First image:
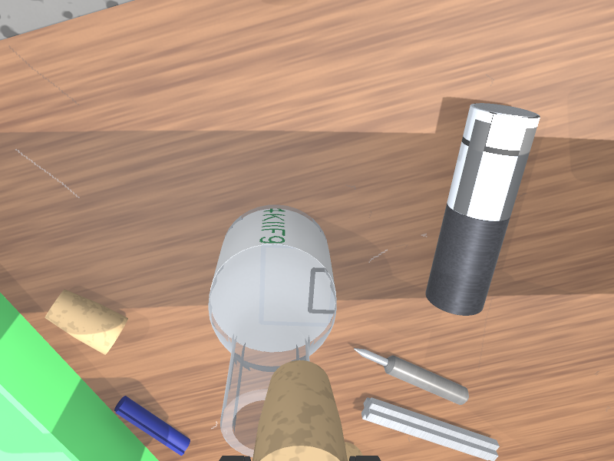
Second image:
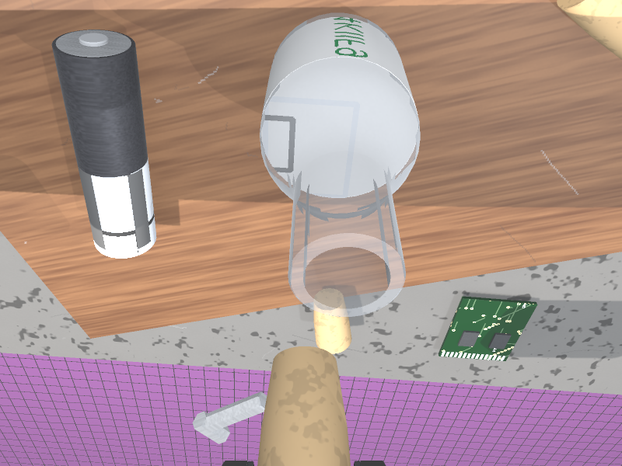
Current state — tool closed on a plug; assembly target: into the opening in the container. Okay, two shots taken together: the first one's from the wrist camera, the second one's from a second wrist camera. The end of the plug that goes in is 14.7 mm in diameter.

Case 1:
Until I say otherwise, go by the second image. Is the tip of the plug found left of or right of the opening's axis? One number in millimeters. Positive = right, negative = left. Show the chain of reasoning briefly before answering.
Tip at [304, 363], opening at [346, 279]
Gap along the axis ≈ 5.9 mm
Pushed straight in, it lands at [305, 338]
Its miss has a component of 41.5 px left
Scale that way ≈ 5.38 px/mm
Offset = 41.5 / 5.38 = 7.7 mm
Answer: -7.7
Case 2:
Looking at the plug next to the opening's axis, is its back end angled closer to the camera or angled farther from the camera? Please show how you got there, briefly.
If it were straight, the plug would be seen about 54° from end-on
It's seen about 60° from end-on
Its back end leans 60 - 54 = 6° farther from the camera, so its tip points closer to the camera
Answer: farther
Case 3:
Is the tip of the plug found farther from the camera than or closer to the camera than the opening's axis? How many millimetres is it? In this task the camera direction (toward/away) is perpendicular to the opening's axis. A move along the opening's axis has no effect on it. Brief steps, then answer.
The second image: tip at [304, 363], opening at [346, 279]
The first image: tip at [299, 386], opening at [266, 426]
Let g be the gap along the axis, d the offset away from the second image's camera, and s the offset to the right in the second image
s ≈ -7.7 mm
In the second image it looks 15.3 mm out along the axis: 0.71 g + 0.7 d + 0.04 s = 15.3
In the first image it looks -7.6 mm out along the axis: 0.71 g - 0.7 d + 0.07 s = -7.6
Solving: g = 6.0 mm, d = 16.2 mm
Answer: farther, 16.2 mm
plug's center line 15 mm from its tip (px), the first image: [299, 439]
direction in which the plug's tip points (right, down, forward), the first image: [-0.01, -0.32, 0.95]
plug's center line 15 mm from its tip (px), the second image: [304, 443]
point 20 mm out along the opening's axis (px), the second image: [351, 377]
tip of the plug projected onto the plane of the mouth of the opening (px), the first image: [299, 366]
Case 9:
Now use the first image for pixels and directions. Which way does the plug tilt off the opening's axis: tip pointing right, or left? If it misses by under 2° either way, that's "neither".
neither
